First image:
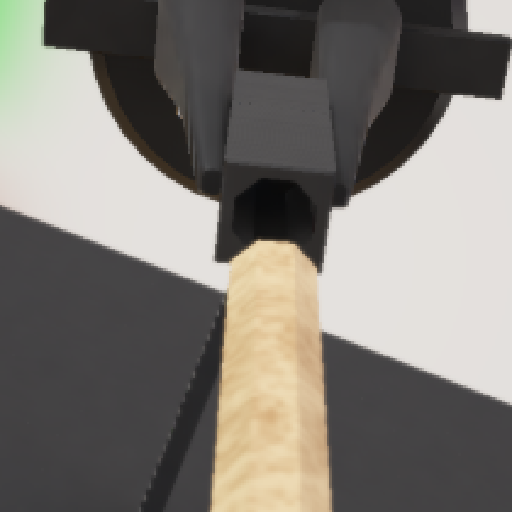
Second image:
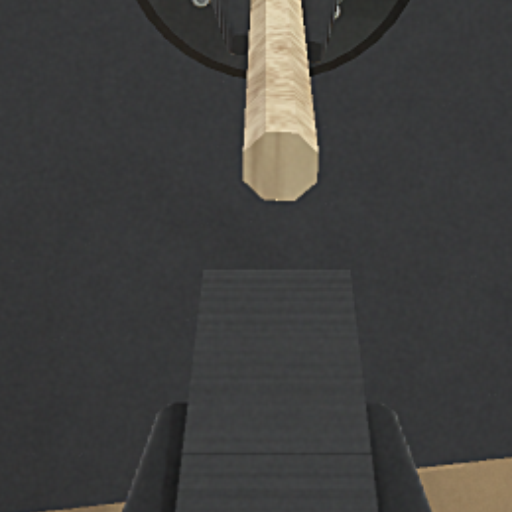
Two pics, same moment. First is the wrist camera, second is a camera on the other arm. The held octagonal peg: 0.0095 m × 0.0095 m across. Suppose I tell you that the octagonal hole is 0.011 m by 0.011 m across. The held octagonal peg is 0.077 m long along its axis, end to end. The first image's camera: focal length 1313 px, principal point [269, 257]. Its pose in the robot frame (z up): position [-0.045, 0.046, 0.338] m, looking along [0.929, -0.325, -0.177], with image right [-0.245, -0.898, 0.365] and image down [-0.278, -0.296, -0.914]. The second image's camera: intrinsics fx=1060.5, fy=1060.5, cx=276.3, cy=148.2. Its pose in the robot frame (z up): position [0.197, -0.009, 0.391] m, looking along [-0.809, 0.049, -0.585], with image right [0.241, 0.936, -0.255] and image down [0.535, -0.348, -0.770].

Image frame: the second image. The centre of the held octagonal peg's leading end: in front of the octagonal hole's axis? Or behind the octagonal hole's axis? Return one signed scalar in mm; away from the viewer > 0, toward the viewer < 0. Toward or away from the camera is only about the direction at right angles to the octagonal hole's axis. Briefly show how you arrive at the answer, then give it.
The second image: tip at [280, 166], octagonal hole at [276, 327]
The first image: tip at [272, 280], octagonal hole at [274, 218]
Let g be the gap along the axis, d the offset away from the second image's camera, and s the offset to the right in the second image
s ≈ 0.5 mm
In the second image it looks 20.3 mm out along the axis: 0.58 g - 0.81 d = 20.3
In the first image it looks 6.9 mm out along the axis: 0.36 g + 0.93 d - 0.1 s = 6.9
Solving: g = 29.5 mm, d = -3.9 mm
Final answer: -3.9
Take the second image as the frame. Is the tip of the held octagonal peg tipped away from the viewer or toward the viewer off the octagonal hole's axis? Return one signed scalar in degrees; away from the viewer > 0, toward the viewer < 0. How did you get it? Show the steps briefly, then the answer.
Tip at [280, 166]
50 mm back along its center line: [276, 48]
If it were straight, that would be at [279, 34]
The difference has a component of 14.3 px away from the viewer
At about 5.53 px/mm, that's 14.3 / 5.53 = 2.6 mm
Its rear end leans asin(2.6 / 50) = 3° that way, so its tip points toward the viewer
Final answer: -3
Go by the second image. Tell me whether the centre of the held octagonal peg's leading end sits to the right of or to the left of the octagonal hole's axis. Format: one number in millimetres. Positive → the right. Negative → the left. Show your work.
Tip at [280, 166], octagonal hole at [276, 327]
Gap along the axis ≈ 29.6 mm
Pushed straight in, it lands at [281, 296]
Its miss has a component of 4.7 px to the right
Scale that way ≈ 9.66 px/mm
Offset = 4.7 / 9.66 = 0.5 mm
Final answer: +0.5
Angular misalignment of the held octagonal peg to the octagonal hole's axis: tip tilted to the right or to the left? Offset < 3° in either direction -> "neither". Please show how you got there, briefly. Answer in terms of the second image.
Tip at [280, 166]
50 mm back along its center line: [276, 48]
If it were straight, that would be at [279, 34]
The difference has a component of 2.7 px to the left
At about 5.86 px/mm, that's 2.7 / 5.86 = 0.5 mm
Its rear end leans asin(0.5 / 50) = 1° that way, so its tip points to the right
Final answer: neither
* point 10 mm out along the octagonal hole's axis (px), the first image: [273, 246]
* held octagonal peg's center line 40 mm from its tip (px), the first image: [269, 496]
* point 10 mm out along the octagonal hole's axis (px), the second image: [276, 275]
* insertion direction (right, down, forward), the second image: [0.00, 0.44, -0.90]
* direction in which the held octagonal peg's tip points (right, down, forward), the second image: [0.01, 0.39, -0.92]
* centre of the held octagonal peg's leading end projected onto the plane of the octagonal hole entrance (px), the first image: [273, 190]
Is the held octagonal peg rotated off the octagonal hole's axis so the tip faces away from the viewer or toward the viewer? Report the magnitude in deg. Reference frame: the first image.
toward, 3°
